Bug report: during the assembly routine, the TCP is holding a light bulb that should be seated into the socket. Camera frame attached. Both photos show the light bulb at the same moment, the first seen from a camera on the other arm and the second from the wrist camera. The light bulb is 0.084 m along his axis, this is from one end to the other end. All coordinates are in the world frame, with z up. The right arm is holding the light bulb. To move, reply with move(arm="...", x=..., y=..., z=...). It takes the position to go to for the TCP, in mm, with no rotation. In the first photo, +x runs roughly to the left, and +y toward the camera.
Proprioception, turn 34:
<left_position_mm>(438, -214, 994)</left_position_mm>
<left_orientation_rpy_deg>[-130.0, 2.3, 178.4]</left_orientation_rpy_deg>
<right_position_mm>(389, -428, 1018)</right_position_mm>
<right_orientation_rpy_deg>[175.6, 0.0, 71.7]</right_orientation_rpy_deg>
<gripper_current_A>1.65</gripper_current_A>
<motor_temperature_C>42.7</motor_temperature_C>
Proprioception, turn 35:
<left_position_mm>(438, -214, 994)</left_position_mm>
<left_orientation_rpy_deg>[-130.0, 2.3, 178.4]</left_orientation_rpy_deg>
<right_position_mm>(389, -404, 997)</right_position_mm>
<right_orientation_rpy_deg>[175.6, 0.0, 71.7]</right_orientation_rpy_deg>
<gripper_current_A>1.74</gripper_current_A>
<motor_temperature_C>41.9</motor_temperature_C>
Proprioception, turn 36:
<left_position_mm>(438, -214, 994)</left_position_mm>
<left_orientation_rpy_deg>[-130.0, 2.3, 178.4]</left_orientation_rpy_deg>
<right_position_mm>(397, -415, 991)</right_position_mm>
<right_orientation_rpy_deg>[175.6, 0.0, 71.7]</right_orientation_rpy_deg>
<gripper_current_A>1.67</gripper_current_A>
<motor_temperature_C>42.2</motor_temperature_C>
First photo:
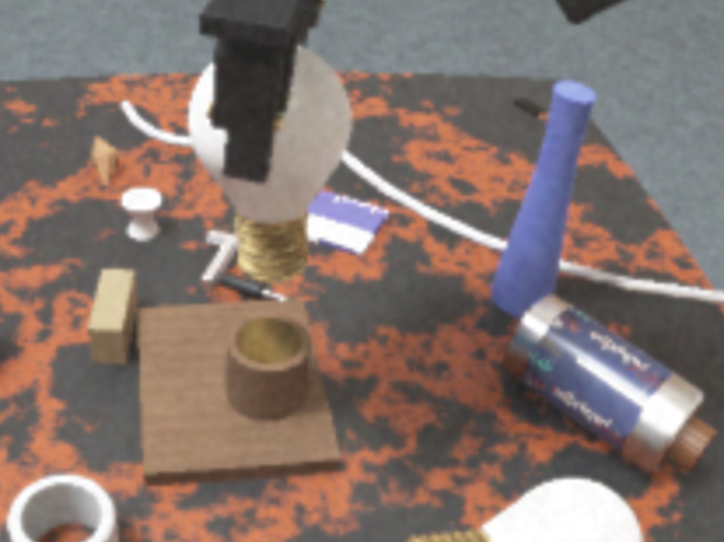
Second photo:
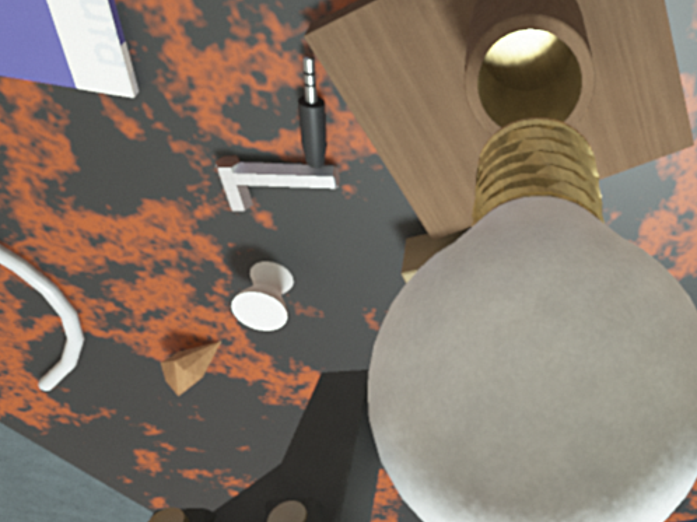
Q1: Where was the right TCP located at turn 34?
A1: (389, -428, 1018)
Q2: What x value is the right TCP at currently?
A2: 397
